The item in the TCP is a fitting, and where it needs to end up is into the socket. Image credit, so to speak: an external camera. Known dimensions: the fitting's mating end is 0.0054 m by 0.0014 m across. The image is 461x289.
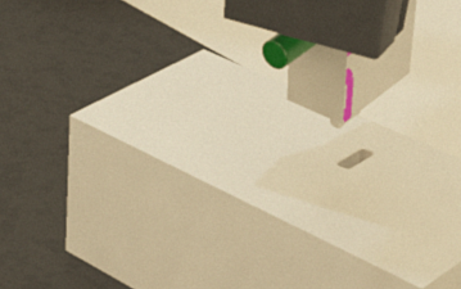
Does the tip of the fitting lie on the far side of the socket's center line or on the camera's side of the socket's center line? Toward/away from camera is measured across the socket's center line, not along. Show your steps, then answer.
Tip at (346, 118), socket at (355, 158)
Gap along the axis ≈ 5.8 mm
Pushed straight in, it lands at (339, 158)
Its miss has a component of 2.5 px towards the camera
Scale that way ≈ 3.89 px/mm
Offset = 2.5 / 3.89 = 0.6 mm
Answer: Camera's side

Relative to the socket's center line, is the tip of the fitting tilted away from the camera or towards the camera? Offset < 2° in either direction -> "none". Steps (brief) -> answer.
Tip at (346, 118)
10 mm back along its center line: (350, 52)
If it were straight, that would be at (357, 47)
The difference has a component of 4.9 px towards the camera
At about 3.66 px/mm, that's 4.9 / 3.66 = 1.3 mm
Its rear end leans asin(1.3 / 10) = 7° that way, so its tip points away from the camera
Answer: Away

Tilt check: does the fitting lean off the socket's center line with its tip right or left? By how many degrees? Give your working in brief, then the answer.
Tip at (346, 118)
10 mm back along its center line: (350, 52)
If it were straight, that would be at (357, 47)
The difference has a component of 6.1 px left
At about 8.34 px/mm, that's 6.1 / 8.34 = 0.7 mm
Its rear end leans asin(0.7 / 10) = 4° that way, so its tip points right
Answer: Right, 4°

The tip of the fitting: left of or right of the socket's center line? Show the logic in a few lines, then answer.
Tip at (346, 118), socket at (355, 158)
Gap along the axis ≈ 5.8 mm
Pushed straight in, it lands at (339, 158)
Its miss has a component of 15.3 px left
Scale that way ≈ 7.91 px/mm
Offset = 15.3 / 7.91 = 1.9 mm
Answer: Left
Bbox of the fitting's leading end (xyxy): [332, 109, 359, 128]
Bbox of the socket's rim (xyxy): [335, 147, 375, 169]
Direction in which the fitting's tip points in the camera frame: [0.12, 0.71, 0.69]
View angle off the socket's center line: 60°
